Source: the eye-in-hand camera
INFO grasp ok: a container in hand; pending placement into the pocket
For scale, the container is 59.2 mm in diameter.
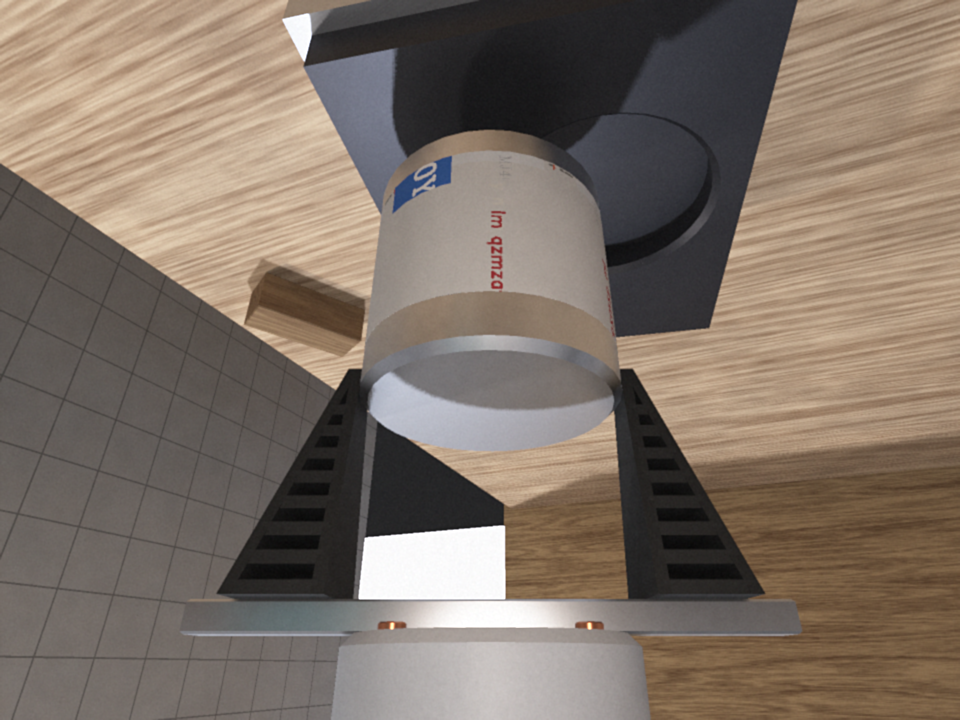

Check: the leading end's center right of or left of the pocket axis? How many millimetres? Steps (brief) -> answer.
Leading end at (490, 214), pocket at (603, 208)
Gap along the axis ≈ 20.6 mm
Pushed straight in, it lands at (490, 162)
Its miss has a component of 108.7 px left
Scale that way ≈ 3.24 px/mm
Offset = 108.7 / 3.24 = 33.5 mm
So: 33.5 mm left

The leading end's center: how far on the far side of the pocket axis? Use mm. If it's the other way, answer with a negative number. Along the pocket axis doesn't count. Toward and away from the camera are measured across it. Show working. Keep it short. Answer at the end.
Leading end at (490, 214), pocket at (603, 208)
Gap along the axis ≈ 20.6 mm
Pushed straight in, it lands at (490, 162)
Its miss has a component of 58.2 px toward the camera
Scale that way ≈ 2.4 px/mm
Offset = 58.2 / 2.4 = 24.3 mm
So: -24.3
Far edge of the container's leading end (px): (503, 274)
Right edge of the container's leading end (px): (590, 204)
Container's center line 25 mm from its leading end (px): (490, 287)
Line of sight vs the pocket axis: 47°
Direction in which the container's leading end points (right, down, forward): [0.00, -0.88, 0.48]
